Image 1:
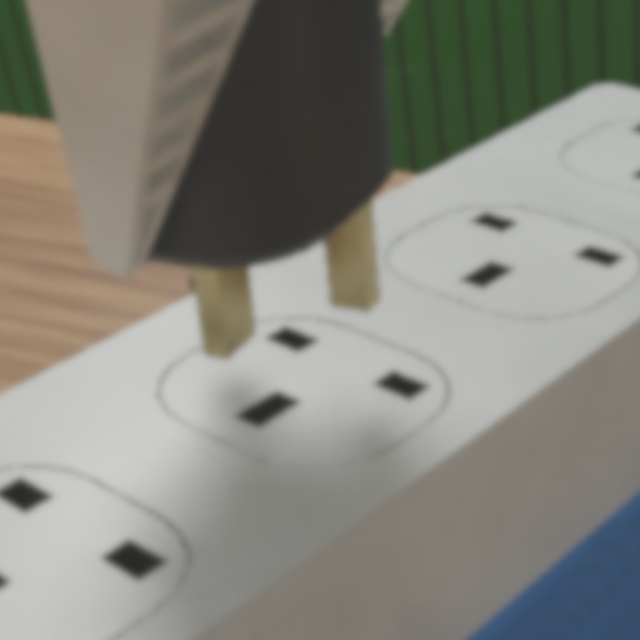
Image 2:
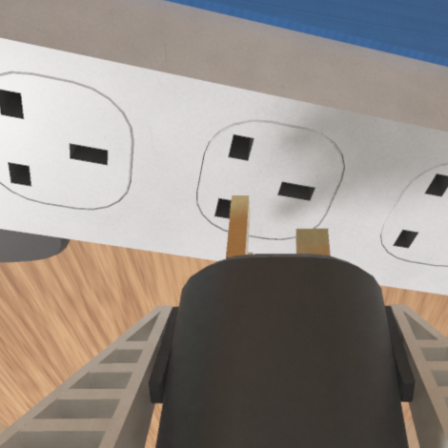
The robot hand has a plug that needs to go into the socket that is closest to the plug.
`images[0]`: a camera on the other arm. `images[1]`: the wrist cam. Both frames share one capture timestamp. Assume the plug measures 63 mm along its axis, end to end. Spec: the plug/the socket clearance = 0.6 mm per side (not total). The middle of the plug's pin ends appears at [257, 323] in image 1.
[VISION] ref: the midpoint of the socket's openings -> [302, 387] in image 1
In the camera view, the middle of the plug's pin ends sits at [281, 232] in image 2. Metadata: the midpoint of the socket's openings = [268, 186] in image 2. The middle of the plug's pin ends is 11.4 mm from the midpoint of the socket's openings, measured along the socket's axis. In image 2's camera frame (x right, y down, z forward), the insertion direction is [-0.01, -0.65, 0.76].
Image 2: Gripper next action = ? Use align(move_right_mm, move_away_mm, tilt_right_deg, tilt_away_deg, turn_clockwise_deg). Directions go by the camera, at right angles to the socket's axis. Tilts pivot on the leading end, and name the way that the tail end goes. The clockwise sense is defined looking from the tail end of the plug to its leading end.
align(-3.5, -5.0, 0, -3, 14)
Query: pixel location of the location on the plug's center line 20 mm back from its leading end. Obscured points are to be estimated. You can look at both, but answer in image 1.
[242, 195]
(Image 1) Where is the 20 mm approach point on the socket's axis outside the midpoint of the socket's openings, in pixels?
[296, 266]
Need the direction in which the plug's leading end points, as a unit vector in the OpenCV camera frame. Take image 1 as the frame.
[0.08, 0.88, 0.47]
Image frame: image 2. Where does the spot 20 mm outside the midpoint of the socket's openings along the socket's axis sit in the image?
[267, 245]
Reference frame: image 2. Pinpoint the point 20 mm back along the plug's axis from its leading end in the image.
[281, 303]
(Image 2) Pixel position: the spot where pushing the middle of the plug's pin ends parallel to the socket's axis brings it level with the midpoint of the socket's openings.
[281, 200]
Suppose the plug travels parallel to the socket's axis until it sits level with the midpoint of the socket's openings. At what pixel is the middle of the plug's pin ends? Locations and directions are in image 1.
[262, 391]
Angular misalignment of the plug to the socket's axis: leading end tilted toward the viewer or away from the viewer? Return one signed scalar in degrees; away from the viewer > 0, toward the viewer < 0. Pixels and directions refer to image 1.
-2
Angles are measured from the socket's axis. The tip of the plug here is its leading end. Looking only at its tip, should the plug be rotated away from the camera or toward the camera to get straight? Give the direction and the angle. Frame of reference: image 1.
Away from the camera, 2°
